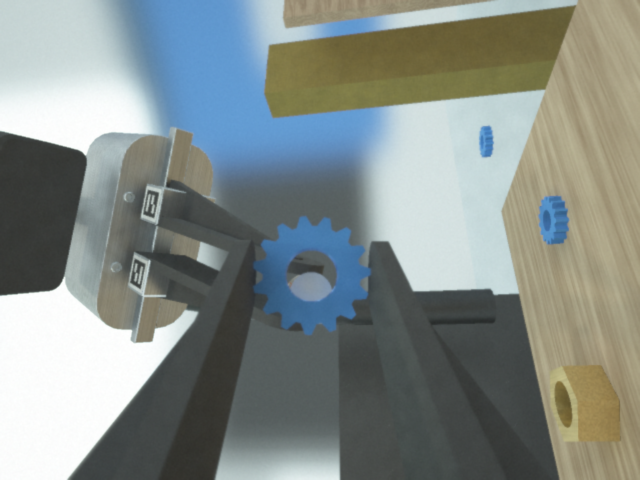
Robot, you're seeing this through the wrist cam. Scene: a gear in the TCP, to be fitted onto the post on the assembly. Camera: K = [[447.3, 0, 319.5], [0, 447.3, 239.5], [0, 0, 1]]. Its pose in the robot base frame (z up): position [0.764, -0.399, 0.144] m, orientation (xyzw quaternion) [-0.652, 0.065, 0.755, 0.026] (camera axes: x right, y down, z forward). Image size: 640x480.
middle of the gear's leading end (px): (311, 275)
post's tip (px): (311, 293)
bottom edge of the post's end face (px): (311, 314)
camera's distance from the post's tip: 13.8 cm
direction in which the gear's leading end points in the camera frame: [-0.02, 0.11, 0.99]
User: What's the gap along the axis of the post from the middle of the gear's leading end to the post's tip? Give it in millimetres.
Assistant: Hard to tell from nearly end-on: about 2 to 17 mm. A side view would settle it.
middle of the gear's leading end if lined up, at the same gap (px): (312, 292)
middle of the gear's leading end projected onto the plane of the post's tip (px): (310, 277)
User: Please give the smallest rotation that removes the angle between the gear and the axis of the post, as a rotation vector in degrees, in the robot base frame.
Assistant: [0, 2, 1]
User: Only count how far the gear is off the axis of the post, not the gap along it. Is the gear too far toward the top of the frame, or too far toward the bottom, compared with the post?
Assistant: Too far toward the top
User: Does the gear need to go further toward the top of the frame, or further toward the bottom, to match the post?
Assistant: Further toward the bottom
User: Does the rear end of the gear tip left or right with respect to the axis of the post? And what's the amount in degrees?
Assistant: 2° left
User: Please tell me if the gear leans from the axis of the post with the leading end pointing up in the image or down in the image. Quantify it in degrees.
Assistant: 1° up
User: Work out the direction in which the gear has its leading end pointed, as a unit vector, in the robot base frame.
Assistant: [-0.99, 0.02, 0.16]
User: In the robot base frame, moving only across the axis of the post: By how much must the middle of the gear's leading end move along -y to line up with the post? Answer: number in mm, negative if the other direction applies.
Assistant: 4.9
